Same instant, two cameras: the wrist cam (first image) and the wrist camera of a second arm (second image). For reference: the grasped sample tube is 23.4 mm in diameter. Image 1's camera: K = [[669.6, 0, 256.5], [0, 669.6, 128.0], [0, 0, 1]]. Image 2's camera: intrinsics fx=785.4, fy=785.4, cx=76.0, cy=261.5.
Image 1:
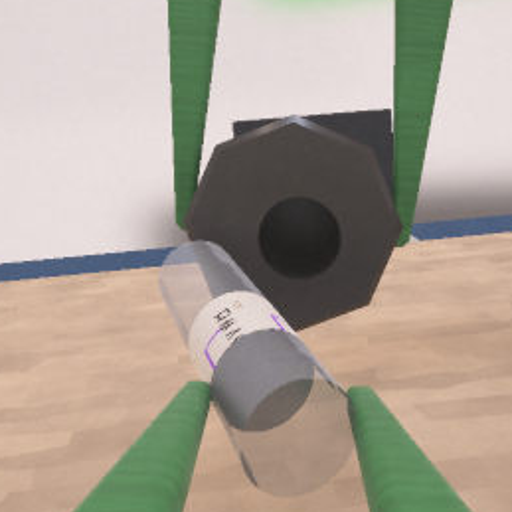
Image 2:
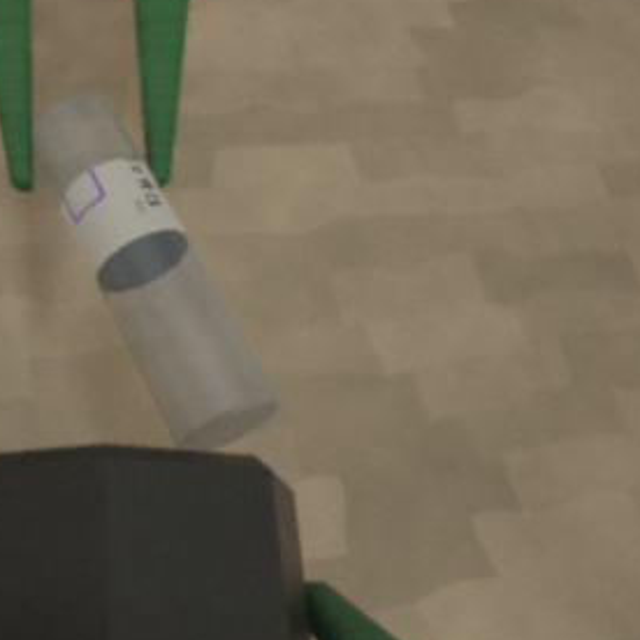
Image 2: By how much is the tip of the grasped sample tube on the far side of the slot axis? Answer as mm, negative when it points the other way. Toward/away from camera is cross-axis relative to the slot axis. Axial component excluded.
14.3
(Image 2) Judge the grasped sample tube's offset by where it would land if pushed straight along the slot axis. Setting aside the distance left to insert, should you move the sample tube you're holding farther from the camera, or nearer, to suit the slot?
Nearer
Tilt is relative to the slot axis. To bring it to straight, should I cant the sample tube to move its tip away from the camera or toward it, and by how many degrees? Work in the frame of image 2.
Tip away from the camera, 5°
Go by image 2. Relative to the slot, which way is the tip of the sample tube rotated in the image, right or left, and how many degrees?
Right, 22 degrees
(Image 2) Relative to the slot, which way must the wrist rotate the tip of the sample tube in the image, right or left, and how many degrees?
Left, 22 degrees
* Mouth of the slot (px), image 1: (299, 238)
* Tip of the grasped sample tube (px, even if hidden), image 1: (196, 276)
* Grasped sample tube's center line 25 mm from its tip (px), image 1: (216, 308)
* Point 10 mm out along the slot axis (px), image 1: (299, 244)
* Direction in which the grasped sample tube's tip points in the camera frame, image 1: [-0.31, -0.14, 0.94]
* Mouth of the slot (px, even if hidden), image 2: (79, 484)
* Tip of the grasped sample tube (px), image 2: (232, 429)
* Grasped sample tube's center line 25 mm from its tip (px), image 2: (177, 327)
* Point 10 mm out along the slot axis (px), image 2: (79, 429)
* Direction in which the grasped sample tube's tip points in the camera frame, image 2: [0.38, 0.79, -0.48]
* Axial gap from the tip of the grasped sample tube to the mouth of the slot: 12.2 mm
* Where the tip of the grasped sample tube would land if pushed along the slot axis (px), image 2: (237, 491)
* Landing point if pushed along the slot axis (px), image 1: (201, 267)
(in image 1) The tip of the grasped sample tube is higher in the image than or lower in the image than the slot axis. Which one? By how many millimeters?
9.9 mm lower
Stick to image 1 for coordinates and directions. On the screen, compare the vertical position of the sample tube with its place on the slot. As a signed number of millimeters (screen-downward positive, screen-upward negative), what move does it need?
-9.9 mm
